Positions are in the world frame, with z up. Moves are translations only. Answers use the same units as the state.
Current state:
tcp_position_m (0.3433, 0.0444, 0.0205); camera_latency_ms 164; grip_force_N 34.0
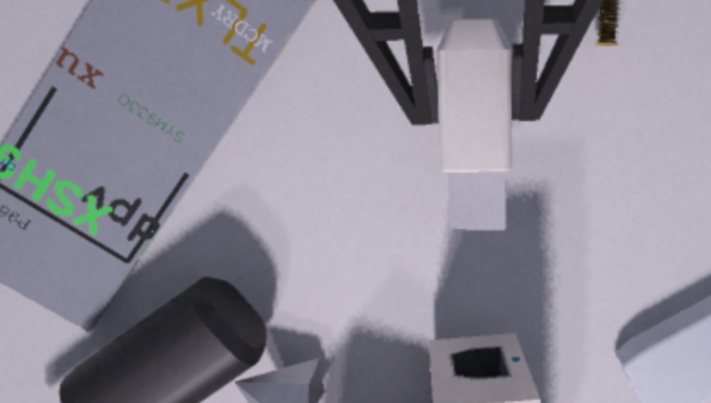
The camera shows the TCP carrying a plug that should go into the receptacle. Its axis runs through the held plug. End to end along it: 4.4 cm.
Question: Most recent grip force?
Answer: 34.0 N
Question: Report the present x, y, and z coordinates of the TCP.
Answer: (0.3433, 0.0444, 0.0205)
